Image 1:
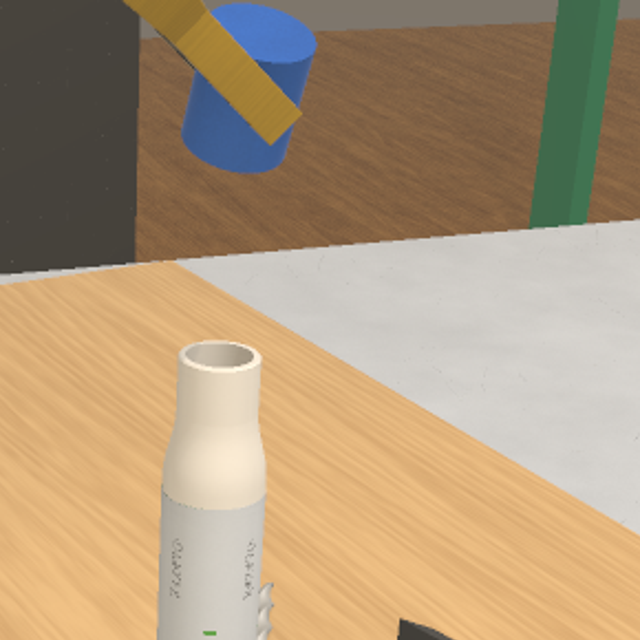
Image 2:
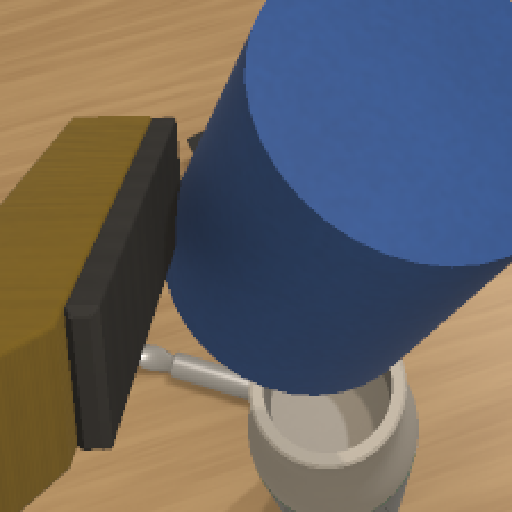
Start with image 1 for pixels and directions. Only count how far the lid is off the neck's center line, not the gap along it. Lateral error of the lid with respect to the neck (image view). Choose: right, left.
Right
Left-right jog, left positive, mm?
1 mm
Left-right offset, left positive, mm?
-1 mm
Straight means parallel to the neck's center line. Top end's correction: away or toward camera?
away
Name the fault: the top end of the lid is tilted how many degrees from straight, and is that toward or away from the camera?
18 degrees toward the camera
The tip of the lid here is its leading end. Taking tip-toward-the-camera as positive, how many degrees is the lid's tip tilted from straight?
-18 degrees
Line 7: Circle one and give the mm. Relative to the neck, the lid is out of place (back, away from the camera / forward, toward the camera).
Back, away from the camera, 1 mm
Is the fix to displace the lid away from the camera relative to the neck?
No
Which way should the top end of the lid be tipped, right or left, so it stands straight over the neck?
It should be tipped left.
